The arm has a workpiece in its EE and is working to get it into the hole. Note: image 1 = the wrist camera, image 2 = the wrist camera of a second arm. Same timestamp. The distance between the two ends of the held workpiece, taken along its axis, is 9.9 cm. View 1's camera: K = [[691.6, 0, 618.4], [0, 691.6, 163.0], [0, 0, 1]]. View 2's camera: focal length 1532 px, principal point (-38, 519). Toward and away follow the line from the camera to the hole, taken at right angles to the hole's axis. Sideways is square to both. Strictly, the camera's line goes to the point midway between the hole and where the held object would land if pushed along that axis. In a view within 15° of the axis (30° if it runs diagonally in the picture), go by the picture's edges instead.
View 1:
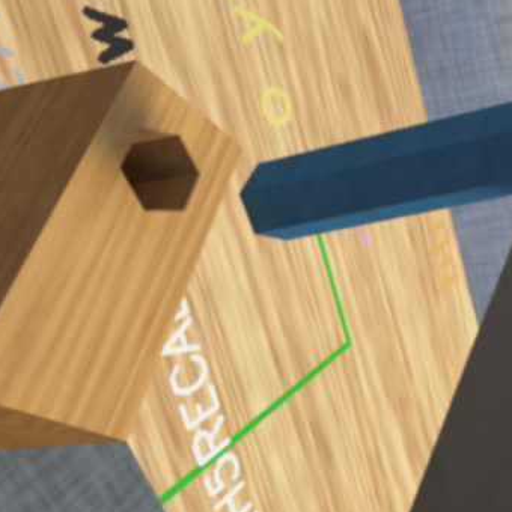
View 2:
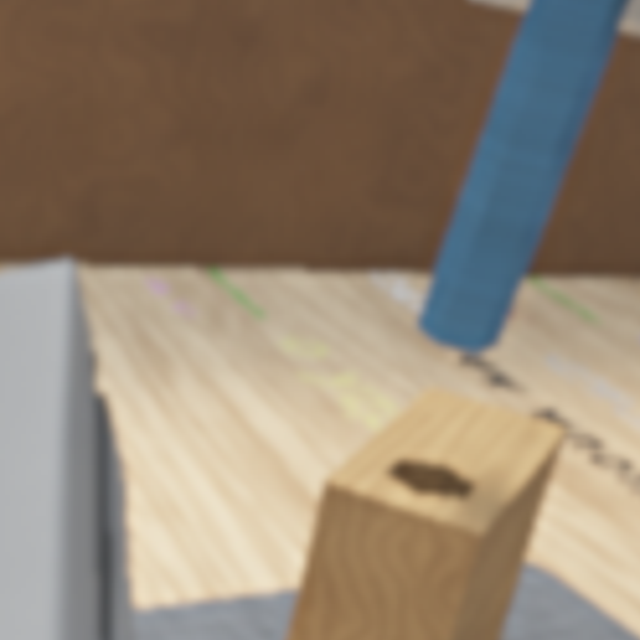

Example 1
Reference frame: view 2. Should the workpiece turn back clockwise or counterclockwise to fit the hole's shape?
counterclockwise
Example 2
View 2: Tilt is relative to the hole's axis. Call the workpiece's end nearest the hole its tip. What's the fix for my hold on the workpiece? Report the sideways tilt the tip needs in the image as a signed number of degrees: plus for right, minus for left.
4.6°
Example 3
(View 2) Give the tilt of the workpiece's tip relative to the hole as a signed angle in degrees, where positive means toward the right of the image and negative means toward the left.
-4.6°
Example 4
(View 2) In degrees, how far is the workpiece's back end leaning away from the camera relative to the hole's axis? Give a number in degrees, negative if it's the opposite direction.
-1.2
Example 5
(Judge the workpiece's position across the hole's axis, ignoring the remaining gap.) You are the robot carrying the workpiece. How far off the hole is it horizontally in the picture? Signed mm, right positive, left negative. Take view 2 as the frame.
-2.2 mm
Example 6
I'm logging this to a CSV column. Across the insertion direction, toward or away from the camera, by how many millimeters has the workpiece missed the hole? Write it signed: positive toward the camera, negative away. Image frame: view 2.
-9.1
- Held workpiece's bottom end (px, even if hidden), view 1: (270, 202)
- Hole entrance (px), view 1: (163, 170)
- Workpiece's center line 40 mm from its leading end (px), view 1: (465, 159)
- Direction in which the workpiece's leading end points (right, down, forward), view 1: [-0.94, 0.19, 0.28]
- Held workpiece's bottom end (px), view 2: (455, 338)
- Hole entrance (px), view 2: (430, 477)
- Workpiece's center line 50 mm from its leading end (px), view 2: (557, 61)
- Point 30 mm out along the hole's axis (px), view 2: (473, 322)
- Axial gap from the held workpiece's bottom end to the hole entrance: 2.36 cm
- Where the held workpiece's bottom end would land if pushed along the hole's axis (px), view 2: (423, 456)
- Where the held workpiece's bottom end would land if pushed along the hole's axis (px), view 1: (162, 219)
